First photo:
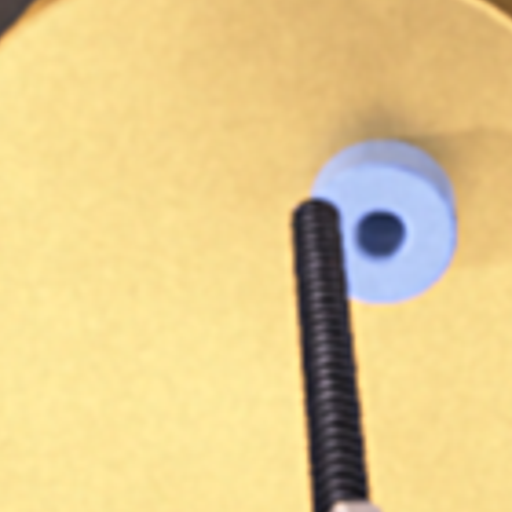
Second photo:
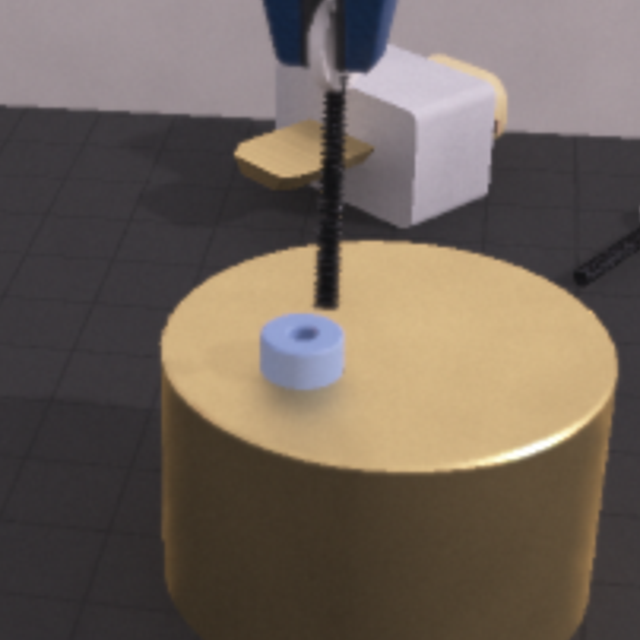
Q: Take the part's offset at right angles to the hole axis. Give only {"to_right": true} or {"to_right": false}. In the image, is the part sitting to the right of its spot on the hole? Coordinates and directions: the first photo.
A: {"to_right": false}
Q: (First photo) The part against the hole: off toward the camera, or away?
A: toward the camera
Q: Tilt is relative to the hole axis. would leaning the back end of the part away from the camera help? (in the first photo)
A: no
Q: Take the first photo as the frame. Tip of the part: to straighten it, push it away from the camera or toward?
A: Away
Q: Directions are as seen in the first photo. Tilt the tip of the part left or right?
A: Right
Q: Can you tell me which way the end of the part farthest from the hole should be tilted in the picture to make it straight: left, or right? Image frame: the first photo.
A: Left
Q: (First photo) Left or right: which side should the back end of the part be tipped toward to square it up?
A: Left
